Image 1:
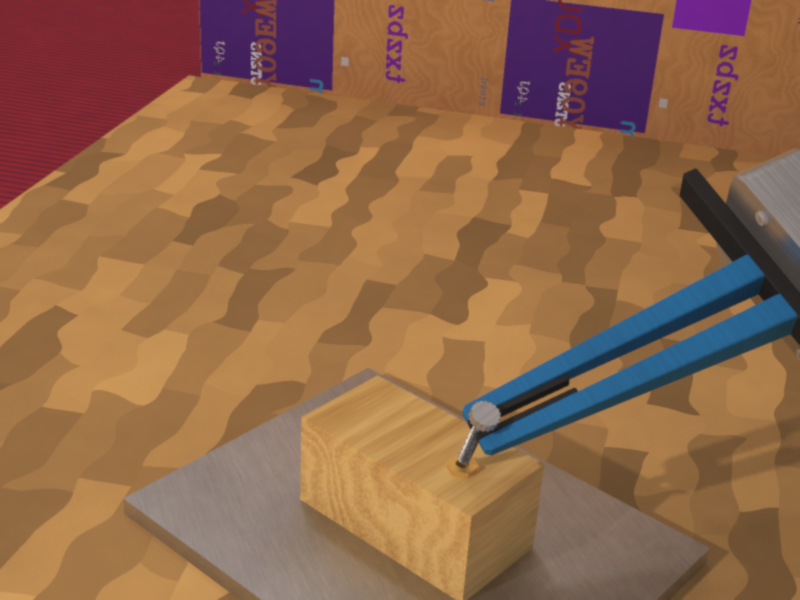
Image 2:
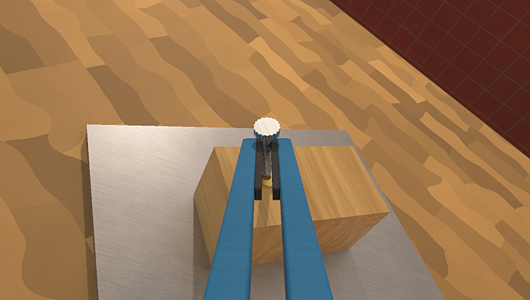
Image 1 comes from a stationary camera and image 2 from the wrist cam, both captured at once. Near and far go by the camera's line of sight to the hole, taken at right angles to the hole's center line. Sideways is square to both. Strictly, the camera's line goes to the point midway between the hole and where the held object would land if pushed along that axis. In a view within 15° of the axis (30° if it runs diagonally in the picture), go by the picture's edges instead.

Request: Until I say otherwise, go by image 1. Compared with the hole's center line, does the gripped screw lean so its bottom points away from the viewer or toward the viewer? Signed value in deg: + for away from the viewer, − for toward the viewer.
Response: 18
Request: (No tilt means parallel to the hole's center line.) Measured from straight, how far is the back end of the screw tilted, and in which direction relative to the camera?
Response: 18°, toward the camera
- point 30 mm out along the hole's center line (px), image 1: (470, 386)
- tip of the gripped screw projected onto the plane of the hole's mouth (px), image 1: (463, 464)
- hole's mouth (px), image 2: (265, 175)
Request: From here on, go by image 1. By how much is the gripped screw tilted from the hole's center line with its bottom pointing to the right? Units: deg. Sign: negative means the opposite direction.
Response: -12
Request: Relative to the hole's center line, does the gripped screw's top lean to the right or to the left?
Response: right
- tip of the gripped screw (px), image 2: (266, 172)
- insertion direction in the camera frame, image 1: [-0.05, 0.88, 0.48]
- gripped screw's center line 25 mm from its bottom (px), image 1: (485, 414)
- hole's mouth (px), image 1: (462, 463)
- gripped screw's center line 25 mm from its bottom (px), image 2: (266, 127)
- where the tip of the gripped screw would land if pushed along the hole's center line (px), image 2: (264, 175)
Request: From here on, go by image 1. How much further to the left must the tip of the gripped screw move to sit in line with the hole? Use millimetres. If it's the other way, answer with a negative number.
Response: 0
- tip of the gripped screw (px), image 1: (463, 459)
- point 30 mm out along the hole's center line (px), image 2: (296, 126)
